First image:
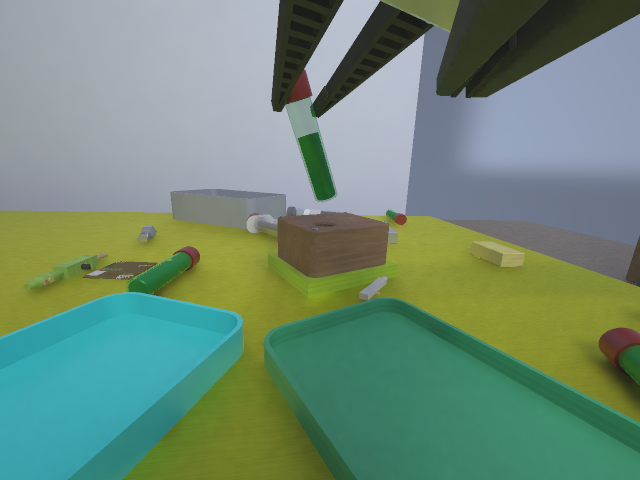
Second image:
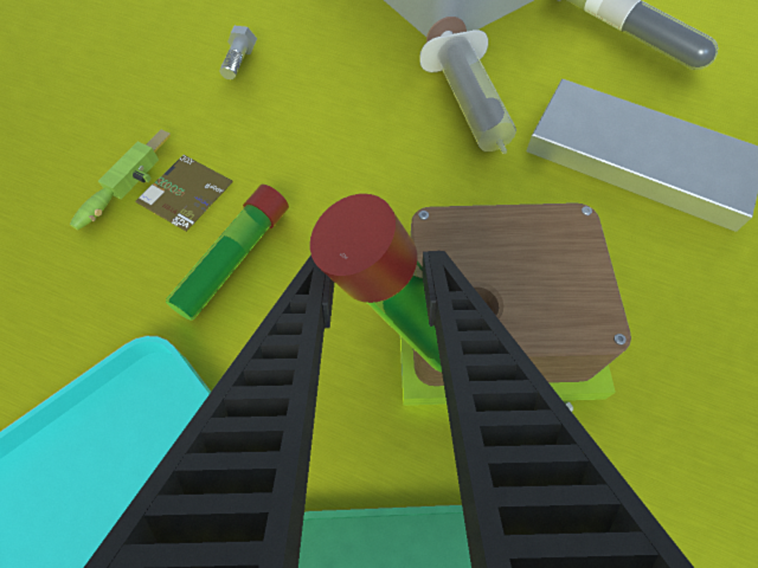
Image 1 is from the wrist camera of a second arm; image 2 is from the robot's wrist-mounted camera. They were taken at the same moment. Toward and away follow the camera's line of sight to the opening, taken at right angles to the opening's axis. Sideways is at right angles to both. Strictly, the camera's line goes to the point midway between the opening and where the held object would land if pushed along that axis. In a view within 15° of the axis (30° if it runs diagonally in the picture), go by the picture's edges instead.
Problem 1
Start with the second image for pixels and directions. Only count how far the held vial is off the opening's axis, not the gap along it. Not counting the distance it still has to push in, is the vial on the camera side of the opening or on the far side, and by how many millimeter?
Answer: On the camera side, 32 mm.
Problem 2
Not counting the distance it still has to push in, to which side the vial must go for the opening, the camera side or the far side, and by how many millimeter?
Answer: To the far side, 32 mm.
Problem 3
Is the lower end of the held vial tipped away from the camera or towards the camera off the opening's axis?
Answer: Away
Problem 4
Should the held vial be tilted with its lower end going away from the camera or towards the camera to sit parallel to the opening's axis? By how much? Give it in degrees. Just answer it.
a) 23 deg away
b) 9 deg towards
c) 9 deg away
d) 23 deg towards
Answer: b
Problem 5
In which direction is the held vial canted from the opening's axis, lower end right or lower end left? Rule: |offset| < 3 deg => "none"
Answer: Right
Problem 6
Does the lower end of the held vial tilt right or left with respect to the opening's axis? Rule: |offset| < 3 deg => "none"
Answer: Right
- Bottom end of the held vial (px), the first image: (326, 197)
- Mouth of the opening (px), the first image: (324, 224)
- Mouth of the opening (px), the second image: (478, 303)
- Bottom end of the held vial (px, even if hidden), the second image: (450, 350)
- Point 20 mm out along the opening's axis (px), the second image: (487, 280)
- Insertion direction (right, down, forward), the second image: [0.00, 0.47, 0.88]
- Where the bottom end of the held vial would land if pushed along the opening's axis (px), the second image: (442, 373)
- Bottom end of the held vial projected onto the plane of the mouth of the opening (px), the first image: (325, 232)
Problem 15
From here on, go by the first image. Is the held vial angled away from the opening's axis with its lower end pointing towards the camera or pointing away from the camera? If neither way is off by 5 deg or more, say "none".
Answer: Away
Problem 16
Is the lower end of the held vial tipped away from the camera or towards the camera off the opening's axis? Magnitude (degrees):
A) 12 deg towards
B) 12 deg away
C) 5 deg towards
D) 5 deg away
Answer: B
